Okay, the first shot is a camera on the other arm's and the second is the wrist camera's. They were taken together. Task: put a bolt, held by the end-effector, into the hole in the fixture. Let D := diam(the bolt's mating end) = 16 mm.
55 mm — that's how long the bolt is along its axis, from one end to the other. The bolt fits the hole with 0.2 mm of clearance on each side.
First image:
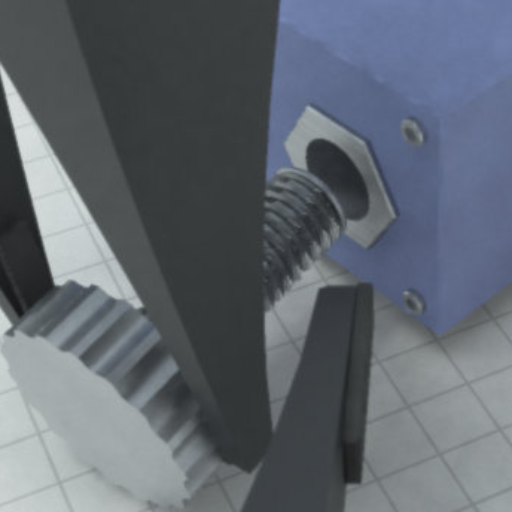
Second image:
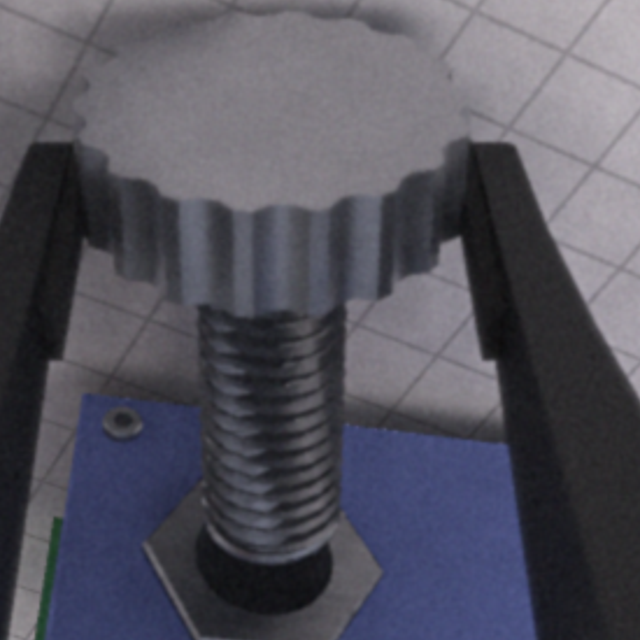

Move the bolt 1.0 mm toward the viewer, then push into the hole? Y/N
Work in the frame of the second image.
No. Tilt the bolt's back end 10 degrees to the right and 5 degrees toward the viewer, pivoting on its tip. Then make that move, and push it straight in.
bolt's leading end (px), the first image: (313, 200)
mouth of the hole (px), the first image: (337, 180)
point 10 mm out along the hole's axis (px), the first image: (294, 207)
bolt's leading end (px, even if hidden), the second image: (271, 516)
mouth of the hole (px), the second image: (264, 555)
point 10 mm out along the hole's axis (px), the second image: (278, 500)
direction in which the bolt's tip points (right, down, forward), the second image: [0.00, 0.85, 0.52]
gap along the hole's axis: 5.8 mm
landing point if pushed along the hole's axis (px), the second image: (264, 548)
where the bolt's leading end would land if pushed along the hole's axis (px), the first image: (337, 184)
